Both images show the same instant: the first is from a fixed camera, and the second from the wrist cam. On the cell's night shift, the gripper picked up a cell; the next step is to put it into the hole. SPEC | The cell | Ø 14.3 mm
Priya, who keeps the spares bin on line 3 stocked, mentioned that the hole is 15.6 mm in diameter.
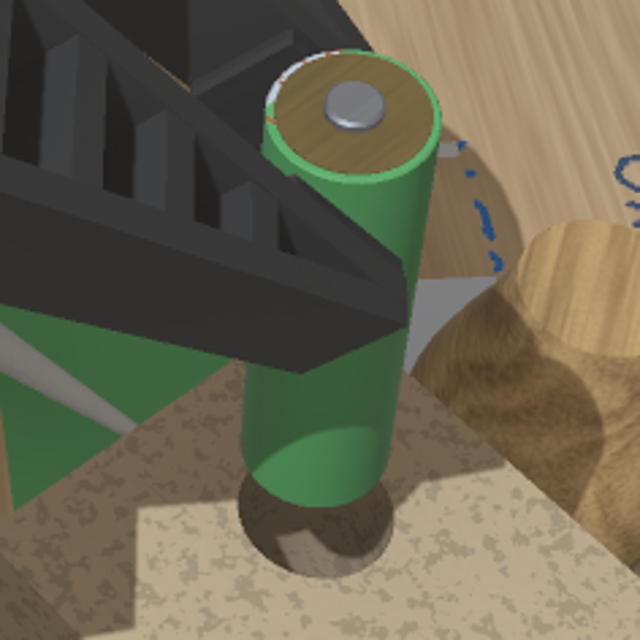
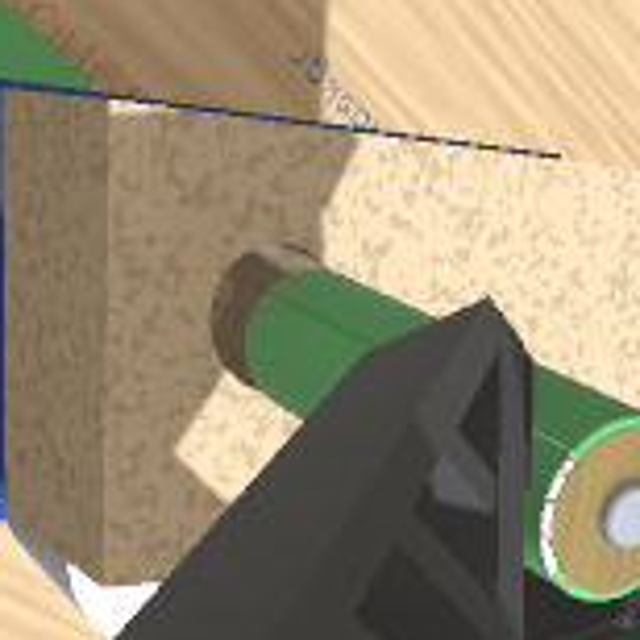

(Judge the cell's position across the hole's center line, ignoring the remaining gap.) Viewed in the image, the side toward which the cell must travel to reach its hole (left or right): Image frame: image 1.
Right
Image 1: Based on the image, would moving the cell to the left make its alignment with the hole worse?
Yes
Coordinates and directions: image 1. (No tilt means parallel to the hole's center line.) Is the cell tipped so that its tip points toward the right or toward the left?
Its tip points toward the right.
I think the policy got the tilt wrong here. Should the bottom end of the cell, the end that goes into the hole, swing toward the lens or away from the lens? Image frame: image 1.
toward
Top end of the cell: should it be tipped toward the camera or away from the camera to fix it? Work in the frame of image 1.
away
